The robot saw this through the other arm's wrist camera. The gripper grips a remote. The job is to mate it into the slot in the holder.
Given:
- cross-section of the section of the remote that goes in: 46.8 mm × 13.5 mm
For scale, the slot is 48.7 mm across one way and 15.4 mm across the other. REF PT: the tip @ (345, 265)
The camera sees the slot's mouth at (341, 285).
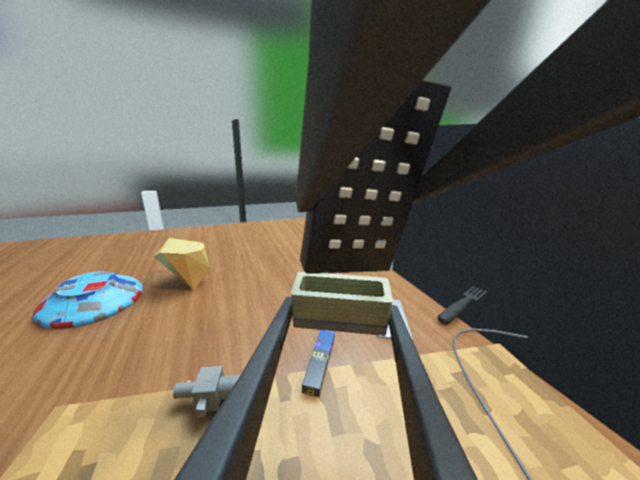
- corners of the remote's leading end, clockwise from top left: (300, 260), (378, 259), (389, 271), (305, 274)
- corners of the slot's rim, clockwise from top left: (302, 275), (382, 281), (385, 297), (298, 290)
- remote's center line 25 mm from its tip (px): (356, 222)
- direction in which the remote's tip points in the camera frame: [-0.16, 0.88, 0.45]
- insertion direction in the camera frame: [-0.01, 0.89, 0.45]
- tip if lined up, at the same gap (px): (343, 256)
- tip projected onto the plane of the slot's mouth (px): (343, 296)
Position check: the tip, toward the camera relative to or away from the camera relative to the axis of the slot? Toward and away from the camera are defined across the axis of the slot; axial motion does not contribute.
toward
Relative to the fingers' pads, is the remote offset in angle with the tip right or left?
left
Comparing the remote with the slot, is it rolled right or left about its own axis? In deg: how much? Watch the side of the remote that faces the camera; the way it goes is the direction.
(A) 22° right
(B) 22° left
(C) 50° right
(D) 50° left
A
